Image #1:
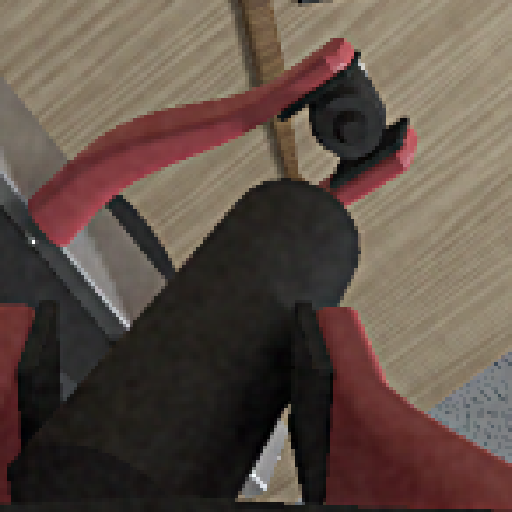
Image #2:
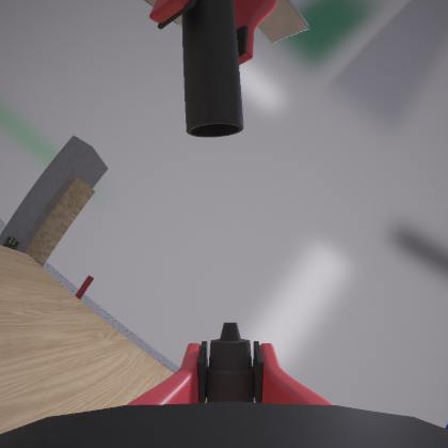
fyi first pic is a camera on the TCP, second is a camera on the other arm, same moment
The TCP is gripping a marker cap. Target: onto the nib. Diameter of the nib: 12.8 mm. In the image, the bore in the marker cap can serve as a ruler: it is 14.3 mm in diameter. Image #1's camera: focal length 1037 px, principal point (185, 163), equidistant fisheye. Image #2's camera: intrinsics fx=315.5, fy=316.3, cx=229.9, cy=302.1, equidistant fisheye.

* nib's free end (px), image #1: (352, 132)
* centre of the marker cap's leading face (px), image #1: (293, 241)
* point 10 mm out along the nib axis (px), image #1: (356, 144)
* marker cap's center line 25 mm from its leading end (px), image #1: (225, 342)
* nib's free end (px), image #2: (230, 322)
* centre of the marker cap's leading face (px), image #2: (215, 130)
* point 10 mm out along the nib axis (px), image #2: (230, 288)
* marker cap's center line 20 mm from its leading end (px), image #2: (211, 71)
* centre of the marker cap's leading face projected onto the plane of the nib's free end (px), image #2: (213, 324)
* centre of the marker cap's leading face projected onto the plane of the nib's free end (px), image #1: (290, 146)
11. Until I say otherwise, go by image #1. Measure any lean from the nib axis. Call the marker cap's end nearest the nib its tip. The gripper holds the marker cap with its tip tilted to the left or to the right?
The tip is tilted to the right.
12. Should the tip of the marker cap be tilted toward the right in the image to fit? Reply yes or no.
no
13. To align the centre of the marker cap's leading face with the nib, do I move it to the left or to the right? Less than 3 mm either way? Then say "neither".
right
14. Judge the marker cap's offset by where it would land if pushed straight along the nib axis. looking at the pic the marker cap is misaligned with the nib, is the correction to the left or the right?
to the right
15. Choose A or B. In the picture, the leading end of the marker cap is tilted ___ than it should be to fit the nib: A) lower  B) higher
B
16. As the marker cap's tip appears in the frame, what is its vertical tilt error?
Tip tilted up
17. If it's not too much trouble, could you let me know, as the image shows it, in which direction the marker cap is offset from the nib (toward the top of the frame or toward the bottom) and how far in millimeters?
Toward the bottom of the frame, 3 mm
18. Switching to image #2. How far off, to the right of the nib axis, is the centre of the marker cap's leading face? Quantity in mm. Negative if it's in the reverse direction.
-5
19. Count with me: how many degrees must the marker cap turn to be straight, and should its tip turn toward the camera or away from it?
17 degrees, toward the camera.
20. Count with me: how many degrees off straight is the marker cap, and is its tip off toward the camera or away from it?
17 degrees, away from the camera.
